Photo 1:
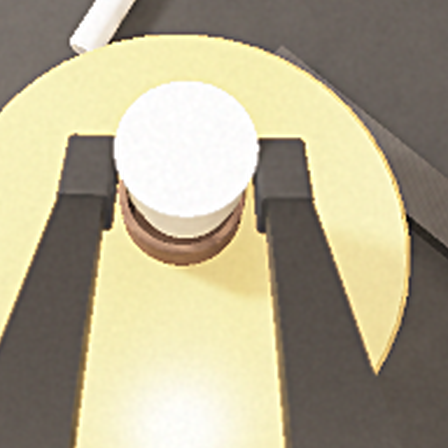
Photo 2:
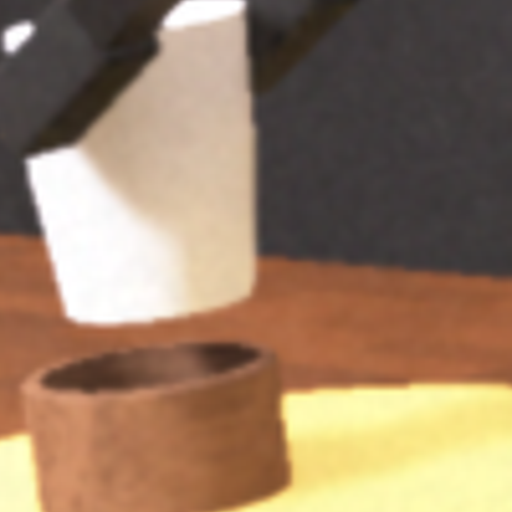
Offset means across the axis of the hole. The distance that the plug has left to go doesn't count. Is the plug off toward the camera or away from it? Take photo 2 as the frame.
toward
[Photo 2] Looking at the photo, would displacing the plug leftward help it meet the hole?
Yes
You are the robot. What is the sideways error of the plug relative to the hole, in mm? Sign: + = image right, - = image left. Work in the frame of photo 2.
+2 mm
